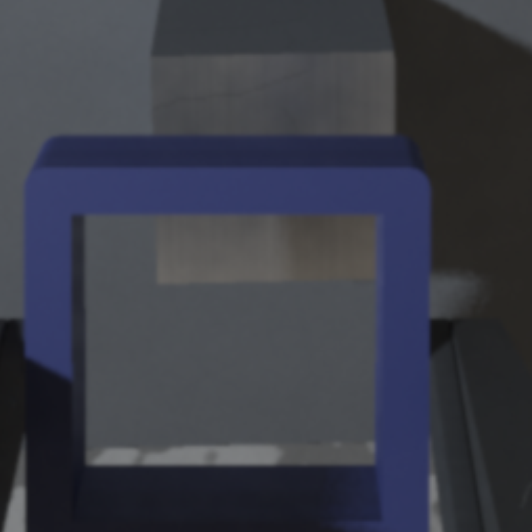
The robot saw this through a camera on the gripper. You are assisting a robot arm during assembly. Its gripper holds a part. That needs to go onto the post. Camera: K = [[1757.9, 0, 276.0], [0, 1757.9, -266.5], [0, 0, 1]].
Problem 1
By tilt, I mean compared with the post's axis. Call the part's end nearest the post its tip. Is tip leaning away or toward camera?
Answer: away
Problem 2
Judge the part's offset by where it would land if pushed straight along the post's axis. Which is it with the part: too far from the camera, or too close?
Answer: Too far from the camera, 2.0 mm.
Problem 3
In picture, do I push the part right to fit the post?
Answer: Yes
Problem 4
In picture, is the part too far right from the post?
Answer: No
